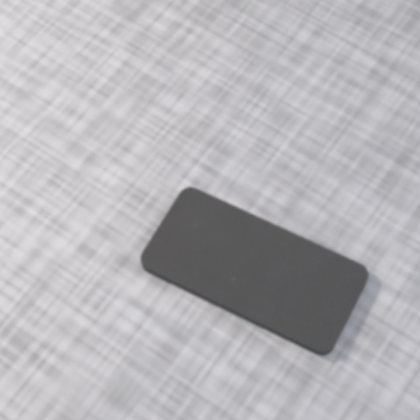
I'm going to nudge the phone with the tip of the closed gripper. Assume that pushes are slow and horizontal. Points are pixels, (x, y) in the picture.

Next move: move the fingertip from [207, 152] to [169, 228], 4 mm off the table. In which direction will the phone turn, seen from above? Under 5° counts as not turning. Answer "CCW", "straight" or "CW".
CCW

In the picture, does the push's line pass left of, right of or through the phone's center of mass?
Left of it

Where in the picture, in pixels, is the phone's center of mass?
[254, 268]
